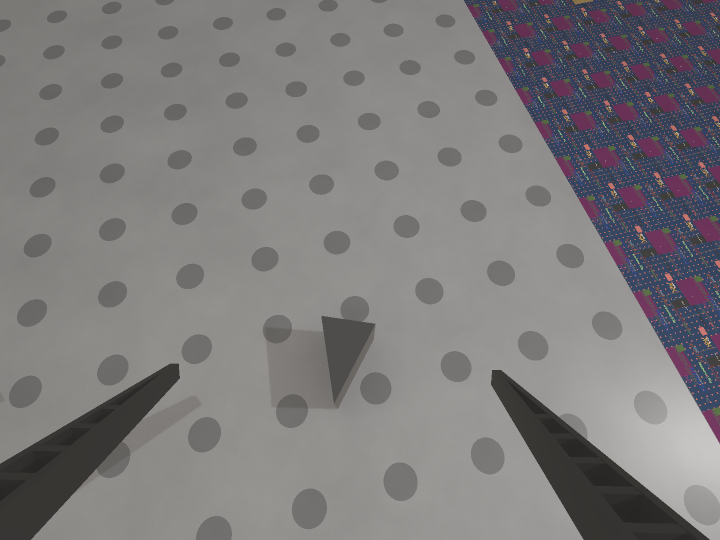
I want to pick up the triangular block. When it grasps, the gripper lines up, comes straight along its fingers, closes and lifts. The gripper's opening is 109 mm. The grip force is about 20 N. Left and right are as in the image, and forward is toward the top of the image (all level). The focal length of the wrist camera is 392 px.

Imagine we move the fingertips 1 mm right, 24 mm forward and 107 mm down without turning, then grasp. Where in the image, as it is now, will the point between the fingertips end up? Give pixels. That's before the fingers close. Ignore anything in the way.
(348, 362)

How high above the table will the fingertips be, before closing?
24 mm

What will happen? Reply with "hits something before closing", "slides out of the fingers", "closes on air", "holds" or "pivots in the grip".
holds

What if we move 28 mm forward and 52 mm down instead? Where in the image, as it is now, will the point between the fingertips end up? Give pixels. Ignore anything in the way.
(342, 333)

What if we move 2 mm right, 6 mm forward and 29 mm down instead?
(344, 370)

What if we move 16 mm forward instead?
(335, 330)

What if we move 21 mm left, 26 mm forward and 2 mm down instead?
(281, 305)
